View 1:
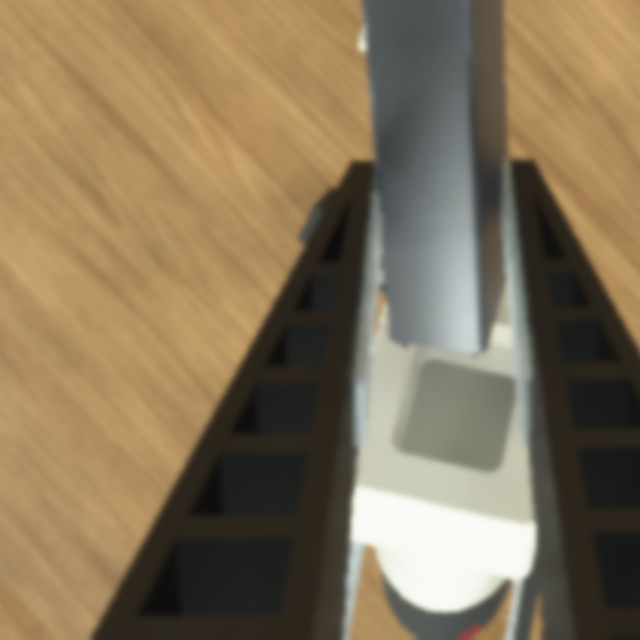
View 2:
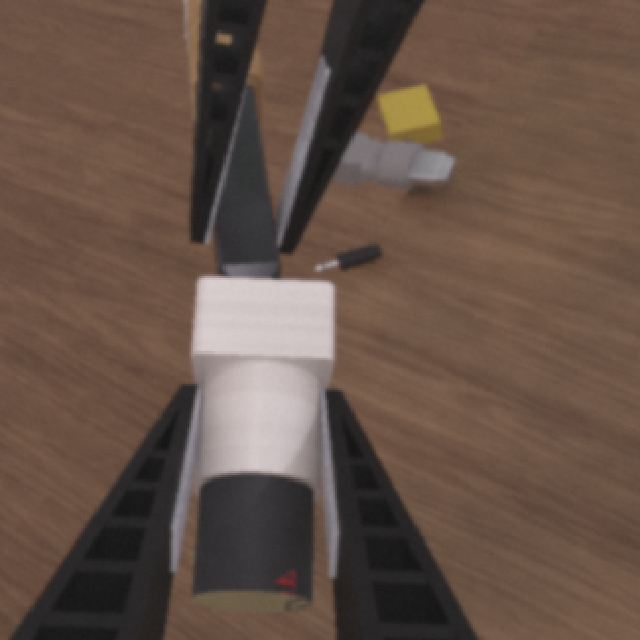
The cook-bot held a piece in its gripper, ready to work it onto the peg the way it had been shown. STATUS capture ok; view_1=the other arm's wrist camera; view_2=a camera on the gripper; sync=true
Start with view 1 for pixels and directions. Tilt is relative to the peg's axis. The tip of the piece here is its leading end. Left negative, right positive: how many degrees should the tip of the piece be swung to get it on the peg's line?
-4°

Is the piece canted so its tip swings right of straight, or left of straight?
Right

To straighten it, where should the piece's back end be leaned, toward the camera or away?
It should be leaned toward the camera.

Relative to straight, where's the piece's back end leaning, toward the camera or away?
It's leaning away from the camera.

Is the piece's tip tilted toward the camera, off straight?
Yes.

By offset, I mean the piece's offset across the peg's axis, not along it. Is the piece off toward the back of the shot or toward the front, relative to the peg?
Toward the front

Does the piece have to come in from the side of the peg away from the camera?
No

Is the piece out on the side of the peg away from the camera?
No
